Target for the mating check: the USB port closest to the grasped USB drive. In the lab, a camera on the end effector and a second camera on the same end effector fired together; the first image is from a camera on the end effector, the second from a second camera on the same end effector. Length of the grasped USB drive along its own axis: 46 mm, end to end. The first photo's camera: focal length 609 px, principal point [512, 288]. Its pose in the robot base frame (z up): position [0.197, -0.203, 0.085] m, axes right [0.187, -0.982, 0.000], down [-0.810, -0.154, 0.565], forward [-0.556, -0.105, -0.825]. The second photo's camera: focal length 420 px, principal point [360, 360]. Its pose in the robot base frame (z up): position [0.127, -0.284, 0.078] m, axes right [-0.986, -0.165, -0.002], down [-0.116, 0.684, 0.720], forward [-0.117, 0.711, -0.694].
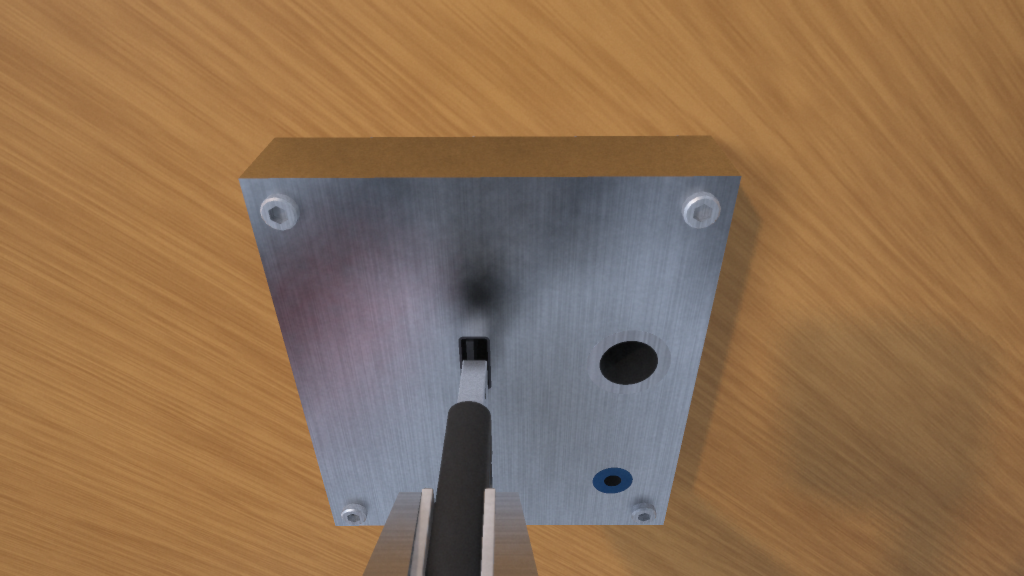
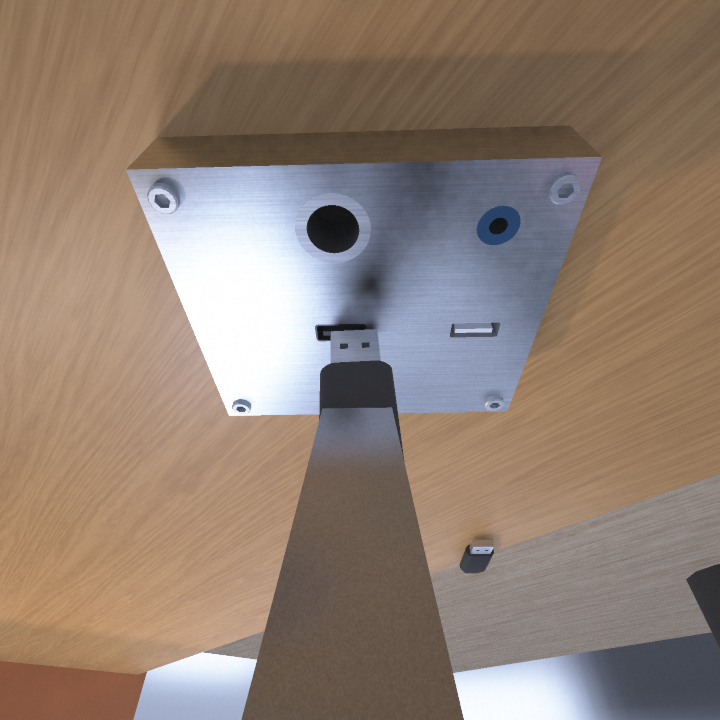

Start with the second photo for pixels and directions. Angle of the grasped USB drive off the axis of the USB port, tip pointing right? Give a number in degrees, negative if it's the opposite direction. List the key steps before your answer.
Tip at [354, 335]
20 mm back along its center line: [357, 397]
If it were straight, that would be at [353, 396]
The difference has a component of 4.6 px right
At about 4.44 px/mm, that's 4.6 / 4.44 = 1.0 mm
Its tail end leans asin(1.0 / 20) = 3° that way, so its tip points left
Answer: -3
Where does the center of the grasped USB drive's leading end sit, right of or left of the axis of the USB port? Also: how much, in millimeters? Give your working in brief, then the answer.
Tip at [354, 335], USB port at [341, 332]
Gap along the axis ≈ 1.4 mm
Pushed straight in, it lands at [354, 332]
Its miss has a component of 13.1 px right
Scale that way ≈ 3.85 px/mm
Offset = 13.1 / 3.85 = 3.4 mm
Answer: 3.4 mm right
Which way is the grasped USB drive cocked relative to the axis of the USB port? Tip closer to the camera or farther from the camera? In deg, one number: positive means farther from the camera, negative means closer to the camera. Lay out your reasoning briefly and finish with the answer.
Tip at [354, 335]
20 mm back along its center line: [357, 397]
If it were straight, that would be at [353, 396]
The difference has a component of 1.4 px farther from the camera
At about 2.8 px/mm, that's 1.4 / 2.8 = 0.5 mm
Its tail end leans asin(0.5 / 20) = 1° that way, so its tip points closer to the camera
Answer: -1
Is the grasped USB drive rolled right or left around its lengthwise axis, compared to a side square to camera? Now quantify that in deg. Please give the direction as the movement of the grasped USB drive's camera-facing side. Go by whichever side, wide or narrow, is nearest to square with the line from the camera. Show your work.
Across its tip, its midline runs from [330, 337] to [377, 334]
Square to the camera, that would run from [330, 337] to [377, 334]
So it's rolled about 0°
Answer: 0°
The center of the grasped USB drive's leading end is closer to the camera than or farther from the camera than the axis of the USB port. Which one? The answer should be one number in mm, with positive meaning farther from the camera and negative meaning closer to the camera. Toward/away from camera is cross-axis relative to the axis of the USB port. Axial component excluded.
-0.3
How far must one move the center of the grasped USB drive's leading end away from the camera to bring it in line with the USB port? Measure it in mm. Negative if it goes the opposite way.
0.3
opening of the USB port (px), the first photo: [475, 363]
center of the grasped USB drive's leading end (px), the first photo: [476, 382]
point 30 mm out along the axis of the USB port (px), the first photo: [465, 497]
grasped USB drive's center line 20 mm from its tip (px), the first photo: [467, 470]
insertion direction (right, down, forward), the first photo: [0.00, -0.57, 0.82]
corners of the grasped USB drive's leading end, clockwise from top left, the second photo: [330, 330], [377, 328], [377, 340], [331, 343]
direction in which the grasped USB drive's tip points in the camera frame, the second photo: [-0.05, -0.74, 0.67]
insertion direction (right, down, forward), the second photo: [0.00, -0.72, 0.69]
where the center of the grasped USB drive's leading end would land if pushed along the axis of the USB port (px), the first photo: [476, 377]
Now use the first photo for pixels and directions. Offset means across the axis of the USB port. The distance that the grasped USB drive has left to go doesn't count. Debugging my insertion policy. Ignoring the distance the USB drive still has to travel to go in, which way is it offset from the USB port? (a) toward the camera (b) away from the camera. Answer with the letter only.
b
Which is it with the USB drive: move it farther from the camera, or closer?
Move it closer to the camera, 3.4 mm.
